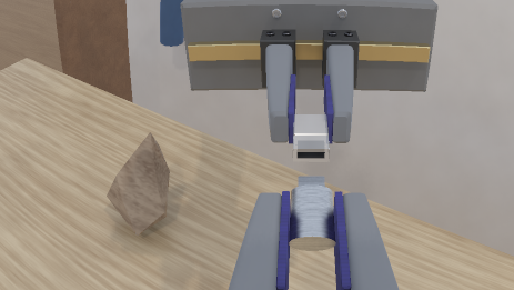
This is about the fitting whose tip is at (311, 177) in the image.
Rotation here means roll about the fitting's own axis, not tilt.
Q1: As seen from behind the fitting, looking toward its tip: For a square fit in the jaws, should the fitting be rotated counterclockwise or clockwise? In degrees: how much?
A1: 0 deg
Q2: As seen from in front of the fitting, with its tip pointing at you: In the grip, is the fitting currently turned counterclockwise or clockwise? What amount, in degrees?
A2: 0 deg
